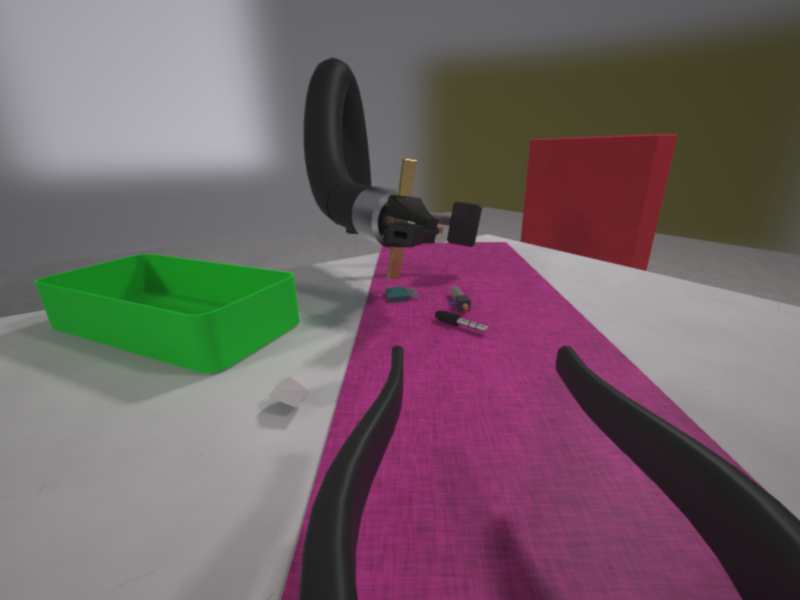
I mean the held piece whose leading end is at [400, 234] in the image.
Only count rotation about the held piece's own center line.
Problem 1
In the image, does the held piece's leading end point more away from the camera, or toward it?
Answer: toward
